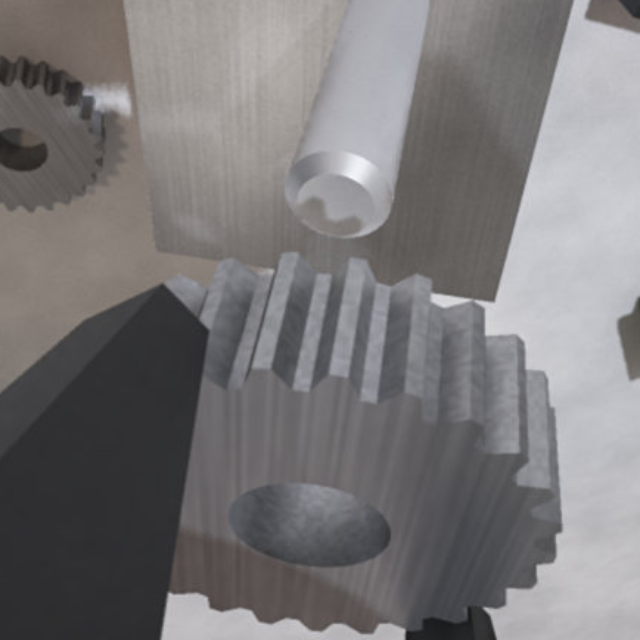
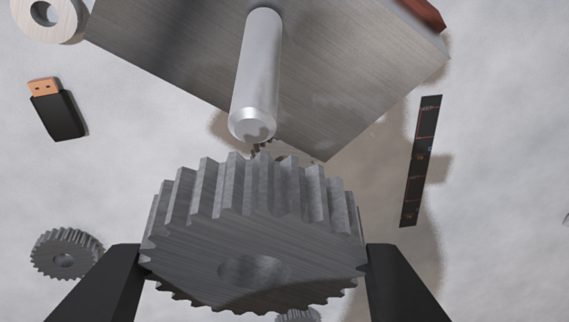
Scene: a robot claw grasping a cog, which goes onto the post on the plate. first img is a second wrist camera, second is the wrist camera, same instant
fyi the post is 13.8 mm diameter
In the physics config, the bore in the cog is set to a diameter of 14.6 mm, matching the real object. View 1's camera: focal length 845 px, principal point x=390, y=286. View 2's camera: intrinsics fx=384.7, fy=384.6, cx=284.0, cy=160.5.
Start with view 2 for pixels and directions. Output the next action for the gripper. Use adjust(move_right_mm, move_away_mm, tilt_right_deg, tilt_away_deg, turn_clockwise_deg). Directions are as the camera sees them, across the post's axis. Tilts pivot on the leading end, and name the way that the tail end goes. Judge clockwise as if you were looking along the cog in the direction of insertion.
adjust(-3.5, 3.2, -2, 1, 0)

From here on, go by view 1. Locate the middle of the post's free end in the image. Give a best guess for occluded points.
x=335, y=205

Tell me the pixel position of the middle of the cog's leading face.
x=328, y=416

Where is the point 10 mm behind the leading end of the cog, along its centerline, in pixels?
x=313, y=505

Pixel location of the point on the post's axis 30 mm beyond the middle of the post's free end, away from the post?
x=287, y=390

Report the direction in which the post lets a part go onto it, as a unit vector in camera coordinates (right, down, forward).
[0.11, -0.68, 0.72]

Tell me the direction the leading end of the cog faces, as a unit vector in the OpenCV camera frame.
[0.09, -0.70, 0.71]

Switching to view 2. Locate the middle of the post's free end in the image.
x=251, y=131

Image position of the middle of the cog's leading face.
x=256, y=220

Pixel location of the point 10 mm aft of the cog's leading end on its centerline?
x=254, y=262

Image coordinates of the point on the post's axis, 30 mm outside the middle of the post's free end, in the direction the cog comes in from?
x=240, y=222

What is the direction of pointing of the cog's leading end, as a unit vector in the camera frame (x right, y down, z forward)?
[-0.01, -0.74, 0.68]

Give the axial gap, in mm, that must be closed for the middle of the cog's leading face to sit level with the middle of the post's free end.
31.2 mm

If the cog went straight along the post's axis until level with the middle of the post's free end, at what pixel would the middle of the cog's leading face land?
x=265, y=124

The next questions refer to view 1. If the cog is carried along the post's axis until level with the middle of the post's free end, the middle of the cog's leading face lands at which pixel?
x=369, y=221

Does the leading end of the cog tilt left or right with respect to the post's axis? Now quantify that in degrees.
Left, 2 degrees
